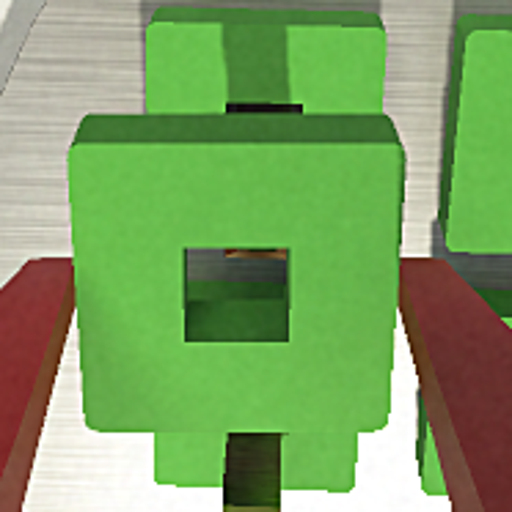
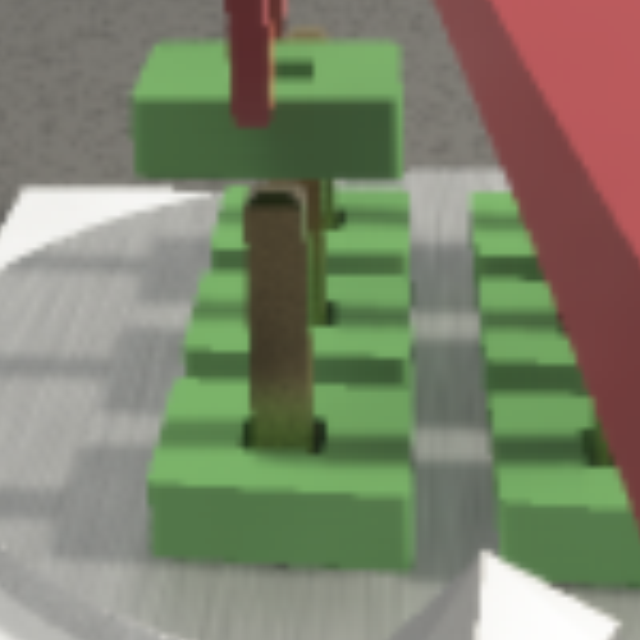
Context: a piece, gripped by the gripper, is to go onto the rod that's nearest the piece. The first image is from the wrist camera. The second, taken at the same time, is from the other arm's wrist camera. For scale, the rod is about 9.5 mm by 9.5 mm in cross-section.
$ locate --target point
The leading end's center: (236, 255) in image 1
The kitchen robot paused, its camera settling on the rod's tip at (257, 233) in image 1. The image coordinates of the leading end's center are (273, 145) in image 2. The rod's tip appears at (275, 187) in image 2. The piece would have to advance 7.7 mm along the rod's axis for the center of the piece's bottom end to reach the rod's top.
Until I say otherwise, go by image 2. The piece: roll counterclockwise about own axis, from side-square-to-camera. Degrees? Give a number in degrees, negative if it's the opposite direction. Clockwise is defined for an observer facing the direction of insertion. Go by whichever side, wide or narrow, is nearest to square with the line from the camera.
-3
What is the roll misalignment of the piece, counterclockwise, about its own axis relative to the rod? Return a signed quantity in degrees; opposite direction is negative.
1
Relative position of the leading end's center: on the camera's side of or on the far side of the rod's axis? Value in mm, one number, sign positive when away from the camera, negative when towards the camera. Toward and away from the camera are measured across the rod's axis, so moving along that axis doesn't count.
-2.7
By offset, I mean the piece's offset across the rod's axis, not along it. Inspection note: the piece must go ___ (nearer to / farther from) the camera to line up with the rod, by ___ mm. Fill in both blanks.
Farther from, 2.7 mm
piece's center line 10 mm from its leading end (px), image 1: (236, 288)
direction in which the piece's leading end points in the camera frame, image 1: [0.00, -0.42, 0.91]
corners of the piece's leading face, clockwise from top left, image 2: (159, 113), (401, 115), (404, 182), (132, 178)
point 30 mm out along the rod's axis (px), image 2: (268, 3)
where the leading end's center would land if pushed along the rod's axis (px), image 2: (274, 192)
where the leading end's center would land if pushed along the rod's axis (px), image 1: (238, 233)
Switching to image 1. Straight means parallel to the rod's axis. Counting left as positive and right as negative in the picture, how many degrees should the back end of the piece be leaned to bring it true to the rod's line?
2°
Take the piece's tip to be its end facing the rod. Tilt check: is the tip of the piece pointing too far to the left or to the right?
left
